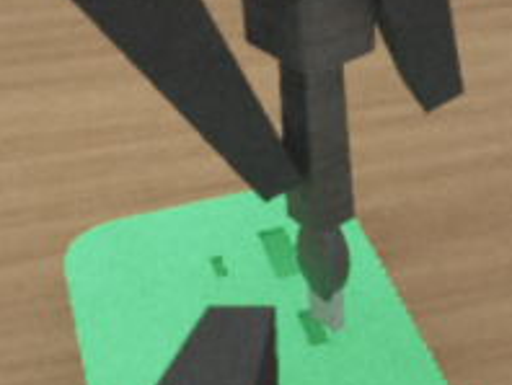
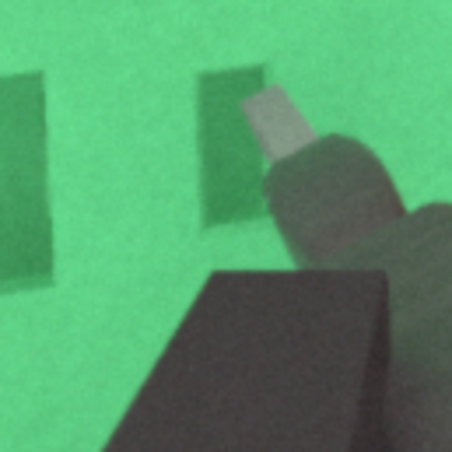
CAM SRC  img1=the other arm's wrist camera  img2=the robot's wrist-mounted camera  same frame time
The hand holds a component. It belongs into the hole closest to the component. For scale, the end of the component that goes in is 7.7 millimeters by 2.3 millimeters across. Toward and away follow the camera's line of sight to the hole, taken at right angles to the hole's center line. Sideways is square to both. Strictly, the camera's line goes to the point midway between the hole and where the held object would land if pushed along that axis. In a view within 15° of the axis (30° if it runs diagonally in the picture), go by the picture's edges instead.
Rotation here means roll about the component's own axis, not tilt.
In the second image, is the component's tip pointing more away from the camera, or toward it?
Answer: Away
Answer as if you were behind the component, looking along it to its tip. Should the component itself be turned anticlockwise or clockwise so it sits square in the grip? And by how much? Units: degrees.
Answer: Clockwise, 22.1°
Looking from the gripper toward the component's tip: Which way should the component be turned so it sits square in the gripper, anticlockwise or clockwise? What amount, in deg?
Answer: Clockwise, 22.1°
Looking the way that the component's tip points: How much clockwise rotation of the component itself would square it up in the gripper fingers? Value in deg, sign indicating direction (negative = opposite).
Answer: 22.1
